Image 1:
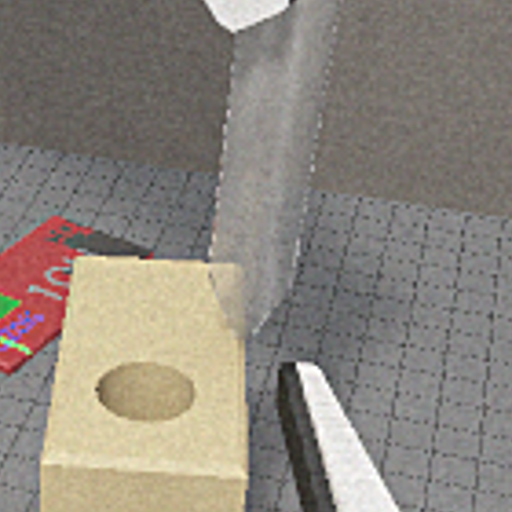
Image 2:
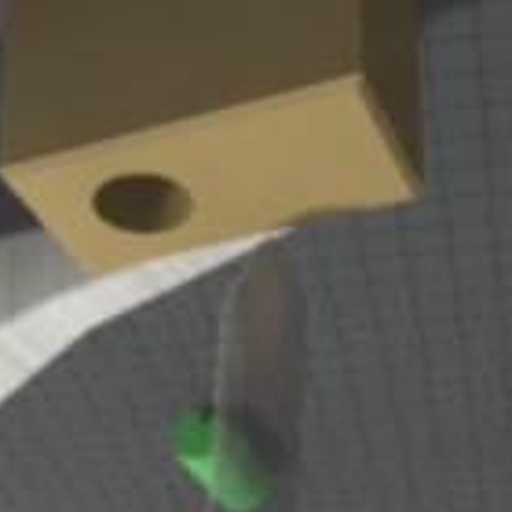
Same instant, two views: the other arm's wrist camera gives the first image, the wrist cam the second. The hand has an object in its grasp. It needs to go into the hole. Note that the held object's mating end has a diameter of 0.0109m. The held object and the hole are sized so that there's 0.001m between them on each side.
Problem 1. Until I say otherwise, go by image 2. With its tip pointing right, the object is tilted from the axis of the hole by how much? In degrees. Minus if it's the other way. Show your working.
Tip at [270, 241]
30 mm back along its center line: [255, 451]
If it were straight, that would be at [270, 446]
The difference has a component of 14.4 px left
At about 8.04 px/mm, that's 14.4 / 8.04 = 1.8 mm
Its tail end leans asin(1.8 / 30) = 3° that way, so its tip points right
Answer: 3

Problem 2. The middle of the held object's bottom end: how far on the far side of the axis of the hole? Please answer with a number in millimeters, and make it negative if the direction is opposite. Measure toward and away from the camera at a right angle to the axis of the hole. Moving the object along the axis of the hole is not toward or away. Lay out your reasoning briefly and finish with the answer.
Image 2: tip at [270, 241], hole at [142, 204]
Image 1: tip at [241, 334], hole at [145, 391]
Let g be the gap along the axis, d the offset away from image 2's camera, and s the offset to the right in image 2
s ≈ 16.5 mm
In image 2 it looks 4.0 mm out along the axis: 0.82 g + 0.58 d - 0.03 s = 4.0
In image 1 it looks 12.4 mm across the axis (right is positive): 0.91 d + 0.41 s = 12.4
Solving: g = 1.1 mm, d = 6.2 mm
Answer: 6.2

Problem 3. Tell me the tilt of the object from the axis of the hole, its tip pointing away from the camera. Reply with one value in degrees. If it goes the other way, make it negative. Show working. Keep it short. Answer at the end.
If it were straight, the object would be seen about 56° from end-on
It's seen about 59° from end-on
Its tail end leans 59 - 56 = 3° away from the camera, so its tip points toward the camera
Answer: -3
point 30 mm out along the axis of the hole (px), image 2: [136, 413]
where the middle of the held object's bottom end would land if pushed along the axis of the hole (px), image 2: [270, 234]
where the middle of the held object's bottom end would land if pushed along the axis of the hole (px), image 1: [241, 341]

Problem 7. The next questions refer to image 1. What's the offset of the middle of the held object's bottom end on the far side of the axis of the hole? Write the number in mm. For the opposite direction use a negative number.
13.0

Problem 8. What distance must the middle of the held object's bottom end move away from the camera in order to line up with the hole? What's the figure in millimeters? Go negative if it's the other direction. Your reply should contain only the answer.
-13.0
